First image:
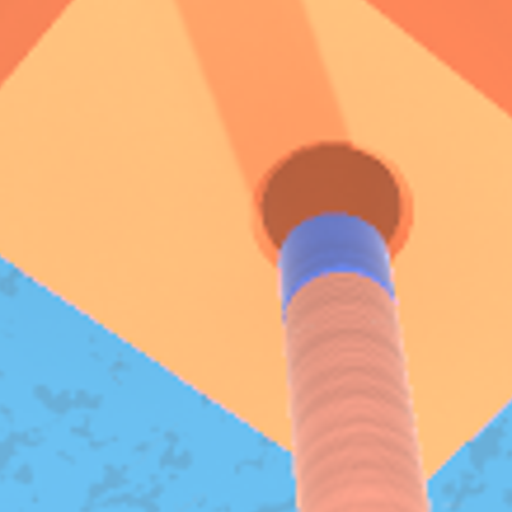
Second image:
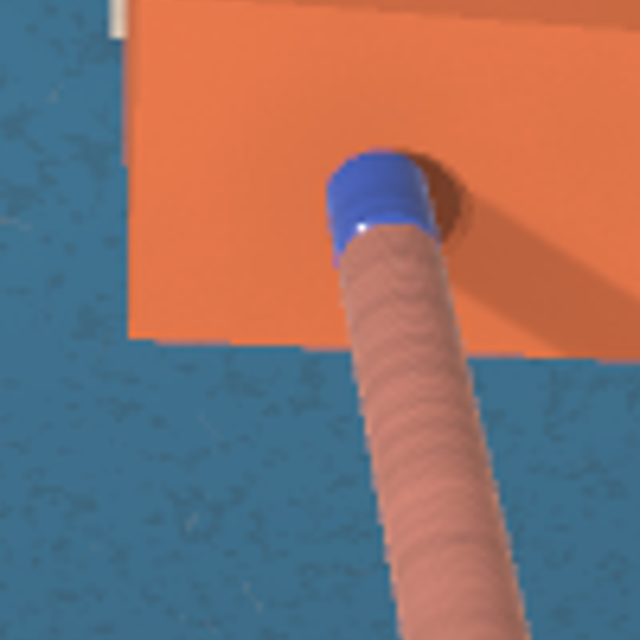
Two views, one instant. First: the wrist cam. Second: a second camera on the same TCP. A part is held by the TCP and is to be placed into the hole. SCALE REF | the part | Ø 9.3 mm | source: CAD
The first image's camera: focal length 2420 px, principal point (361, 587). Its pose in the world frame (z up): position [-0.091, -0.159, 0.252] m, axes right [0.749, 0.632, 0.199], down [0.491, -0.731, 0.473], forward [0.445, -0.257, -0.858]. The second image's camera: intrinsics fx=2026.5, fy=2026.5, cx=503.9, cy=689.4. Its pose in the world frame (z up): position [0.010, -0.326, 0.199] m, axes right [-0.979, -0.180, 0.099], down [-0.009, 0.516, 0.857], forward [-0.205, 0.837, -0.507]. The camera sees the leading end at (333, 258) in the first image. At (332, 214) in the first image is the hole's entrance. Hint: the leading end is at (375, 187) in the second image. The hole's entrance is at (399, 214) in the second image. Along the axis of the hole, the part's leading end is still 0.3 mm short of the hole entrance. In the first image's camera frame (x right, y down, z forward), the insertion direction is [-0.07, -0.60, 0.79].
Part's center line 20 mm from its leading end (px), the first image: (347, 377)
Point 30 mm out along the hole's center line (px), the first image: (358, 411)
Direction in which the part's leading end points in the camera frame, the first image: [-0.06, -0.57, 0.82]
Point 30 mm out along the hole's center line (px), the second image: (434, 426)
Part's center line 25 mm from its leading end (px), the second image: (411, 367)
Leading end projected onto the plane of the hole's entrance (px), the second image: (374, 185)
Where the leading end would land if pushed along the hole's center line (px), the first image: (332, 256)
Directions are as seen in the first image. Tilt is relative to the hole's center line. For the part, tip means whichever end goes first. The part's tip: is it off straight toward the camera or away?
Away, by 2°.
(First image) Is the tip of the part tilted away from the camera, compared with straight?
Yes
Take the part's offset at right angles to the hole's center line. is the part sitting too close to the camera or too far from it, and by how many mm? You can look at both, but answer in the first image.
too far from the camera, 4.0 mm
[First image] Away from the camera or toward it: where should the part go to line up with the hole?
Toward it
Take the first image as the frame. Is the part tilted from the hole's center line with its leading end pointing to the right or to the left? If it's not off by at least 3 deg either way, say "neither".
neither
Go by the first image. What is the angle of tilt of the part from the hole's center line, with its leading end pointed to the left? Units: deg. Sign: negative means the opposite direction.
0
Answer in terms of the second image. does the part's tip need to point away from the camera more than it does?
yes
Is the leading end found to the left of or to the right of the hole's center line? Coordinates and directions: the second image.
Left
